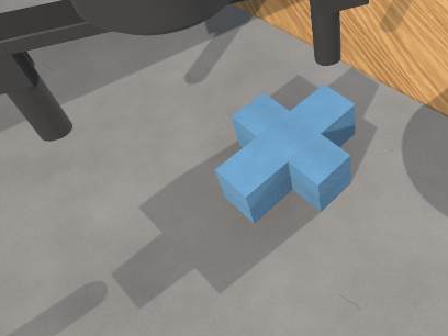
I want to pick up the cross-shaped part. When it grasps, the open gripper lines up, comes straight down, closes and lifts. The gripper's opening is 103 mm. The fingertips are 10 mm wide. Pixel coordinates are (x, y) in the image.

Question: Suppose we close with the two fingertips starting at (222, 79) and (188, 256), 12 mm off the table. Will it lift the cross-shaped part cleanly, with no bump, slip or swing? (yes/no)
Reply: no
